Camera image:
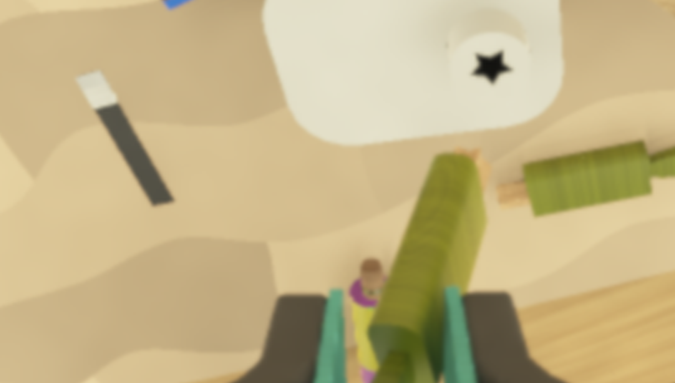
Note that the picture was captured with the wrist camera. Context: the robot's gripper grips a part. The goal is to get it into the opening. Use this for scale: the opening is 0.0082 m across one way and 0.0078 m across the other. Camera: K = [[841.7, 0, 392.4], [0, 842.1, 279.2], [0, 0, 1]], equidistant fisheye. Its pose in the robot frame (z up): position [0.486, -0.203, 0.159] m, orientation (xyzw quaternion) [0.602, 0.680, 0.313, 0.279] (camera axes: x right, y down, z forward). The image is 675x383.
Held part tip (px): (471, 159)
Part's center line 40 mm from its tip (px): (401, 368)
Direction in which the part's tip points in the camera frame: [0.28, -0.75, 0.61]
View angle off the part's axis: 43 degrees
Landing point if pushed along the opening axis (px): (462, 69)
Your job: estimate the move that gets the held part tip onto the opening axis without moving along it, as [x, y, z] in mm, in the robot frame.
[-1.3, 5.0, 0.0]
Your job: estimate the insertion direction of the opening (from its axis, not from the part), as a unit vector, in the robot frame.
[0.00, 0.00, -1.00]
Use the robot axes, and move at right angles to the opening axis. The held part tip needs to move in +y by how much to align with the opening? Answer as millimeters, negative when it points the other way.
+5.0
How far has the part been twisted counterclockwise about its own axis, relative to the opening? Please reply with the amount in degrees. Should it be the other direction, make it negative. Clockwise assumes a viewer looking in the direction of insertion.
+2
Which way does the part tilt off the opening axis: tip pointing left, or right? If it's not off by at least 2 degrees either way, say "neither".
Right
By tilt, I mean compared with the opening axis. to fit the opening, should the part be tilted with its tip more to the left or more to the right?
left
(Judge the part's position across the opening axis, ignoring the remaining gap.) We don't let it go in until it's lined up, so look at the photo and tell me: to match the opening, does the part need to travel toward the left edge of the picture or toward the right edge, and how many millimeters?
Toward the right edge, 5.2 mm
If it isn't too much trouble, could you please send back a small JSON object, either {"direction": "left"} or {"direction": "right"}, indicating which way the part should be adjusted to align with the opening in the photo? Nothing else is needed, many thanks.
{"direction": "right"}
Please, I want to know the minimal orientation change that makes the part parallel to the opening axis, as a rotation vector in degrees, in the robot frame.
[-16, -3, 0]
